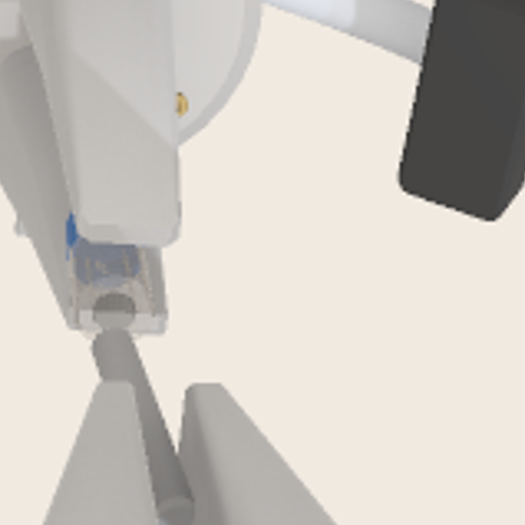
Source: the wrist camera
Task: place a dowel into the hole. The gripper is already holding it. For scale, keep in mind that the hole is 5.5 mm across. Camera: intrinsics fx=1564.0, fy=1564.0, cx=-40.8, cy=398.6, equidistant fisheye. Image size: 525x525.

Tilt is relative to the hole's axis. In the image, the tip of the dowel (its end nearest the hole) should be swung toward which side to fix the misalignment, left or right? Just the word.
right
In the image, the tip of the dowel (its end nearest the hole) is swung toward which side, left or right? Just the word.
left
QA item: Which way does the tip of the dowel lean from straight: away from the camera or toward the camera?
The tip leans 4.7° toward the camera.
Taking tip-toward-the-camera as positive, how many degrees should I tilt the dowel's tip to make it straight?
-4.7 degrees
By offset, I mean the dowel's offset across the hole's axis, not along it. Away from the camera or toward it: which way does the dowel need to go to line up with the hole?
away
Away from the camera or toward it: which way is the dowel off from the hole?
toward
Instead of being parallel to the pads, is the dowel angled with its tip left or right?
Left
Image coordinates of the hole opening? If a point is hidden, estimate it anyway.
(114, 311)
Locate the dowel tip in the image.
(111, 342)
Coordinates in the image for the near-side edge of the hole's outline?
(111, 292)
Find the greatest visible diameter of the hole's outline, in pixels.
44 px
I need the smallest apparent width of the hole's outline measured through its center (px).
38 px
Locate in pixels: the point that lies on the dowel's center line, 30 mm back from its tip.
(170, 504)
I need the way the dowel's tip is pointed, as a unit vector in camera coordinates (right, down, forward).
[-0.12, -0.58, 0.81]
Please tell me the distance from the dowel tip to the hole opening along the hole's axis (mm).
11.2 mm
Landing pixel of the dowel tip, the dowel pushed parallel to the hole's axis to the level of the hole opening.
(105, 297)
